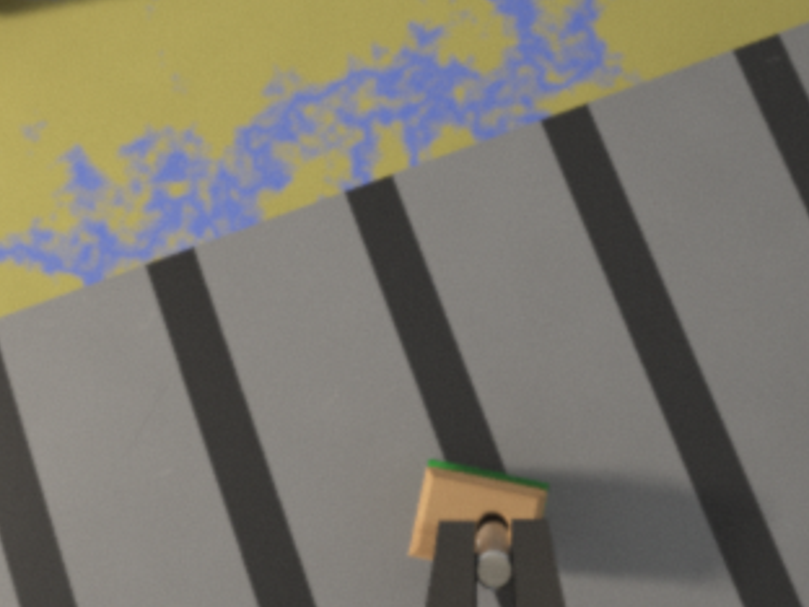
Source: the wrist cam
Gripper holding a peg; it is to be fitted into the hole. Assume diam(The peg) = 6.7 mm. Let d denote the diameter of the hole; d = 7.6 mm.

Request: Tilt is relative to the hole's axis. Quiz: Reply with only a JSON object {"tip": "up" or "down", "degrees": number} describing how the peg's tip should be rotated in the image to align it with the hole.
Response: {"tip": "down", "degrees": 3}

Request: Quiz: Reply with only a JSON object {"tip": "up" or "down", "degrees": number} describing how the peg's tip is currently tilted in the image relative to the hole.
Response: {"tip": "up", "degrees": 3}

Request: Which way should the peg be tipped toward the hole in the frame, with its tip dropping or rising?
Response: dropping
